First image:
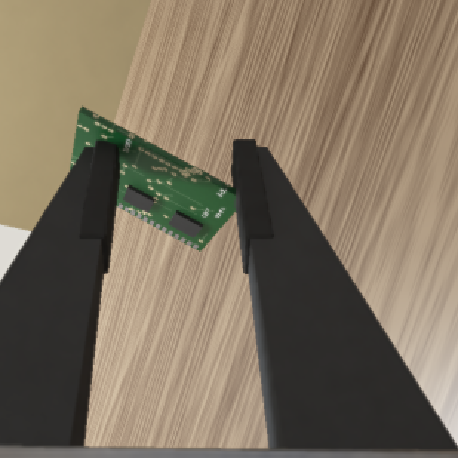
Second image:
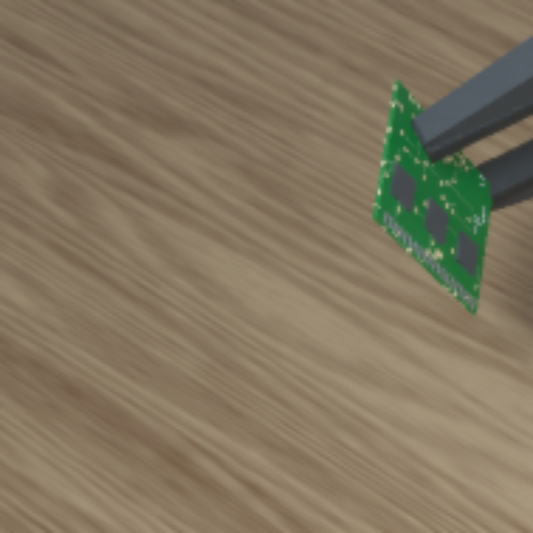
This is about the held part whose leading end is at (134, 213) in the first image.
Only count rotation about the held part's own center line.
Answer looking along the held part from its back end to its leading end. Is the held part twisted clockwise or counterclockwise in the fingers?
clockwise

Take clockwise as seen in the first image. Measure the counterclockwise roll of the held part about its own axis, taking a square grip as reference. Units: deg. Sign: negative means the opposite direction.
-26

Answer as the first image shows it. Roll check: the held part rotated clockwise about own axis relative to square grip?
yes
